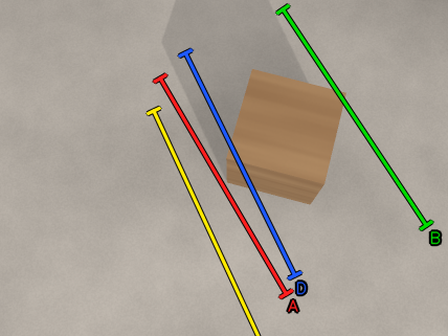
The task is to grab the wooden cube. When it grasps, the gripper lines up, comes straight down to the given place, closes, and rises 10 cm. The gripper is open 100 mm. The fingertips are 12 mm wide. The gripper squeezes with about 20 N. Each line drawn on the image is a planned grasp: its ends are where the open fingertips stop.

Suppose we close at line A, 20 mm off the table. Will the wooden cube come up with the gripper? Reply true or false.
false
